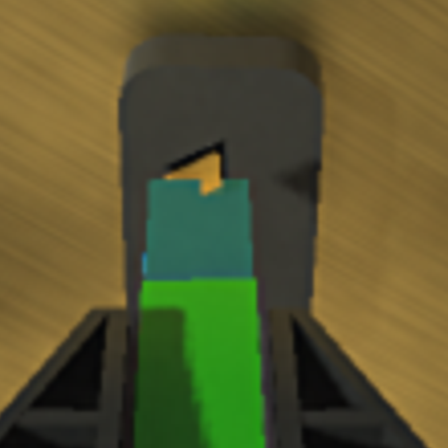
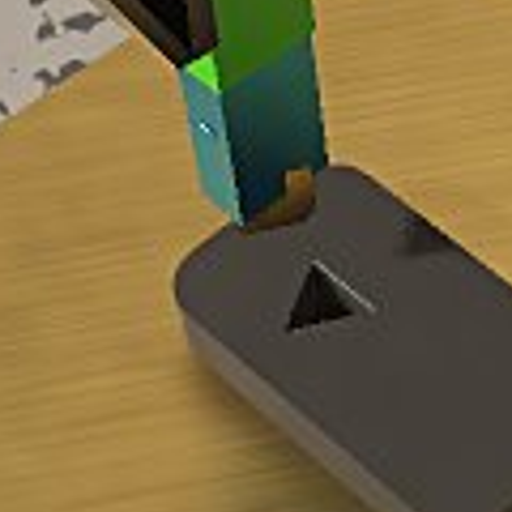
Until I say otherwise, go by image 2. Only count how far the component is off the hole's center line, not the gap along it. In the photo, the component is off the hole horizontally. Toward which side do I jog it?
The right side
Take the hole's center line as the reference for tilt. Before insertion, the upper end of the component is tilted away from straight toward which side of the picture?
Right
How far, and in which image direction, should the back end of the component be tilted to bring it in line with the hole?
2° to the left
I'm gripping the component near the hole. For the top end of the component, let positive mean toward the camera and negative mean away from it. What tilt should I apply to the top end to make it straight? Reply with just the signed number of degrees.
2
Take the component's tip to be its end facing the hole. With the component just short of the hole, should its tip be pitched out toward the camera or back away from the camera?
Back away from the camera
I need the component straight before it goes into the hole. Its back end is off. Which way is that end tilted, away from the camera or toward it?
Away from the camera.
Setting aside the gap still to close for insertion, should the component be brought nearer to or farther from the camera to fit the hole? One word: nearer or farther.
nearer
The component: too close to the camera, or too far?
Too far
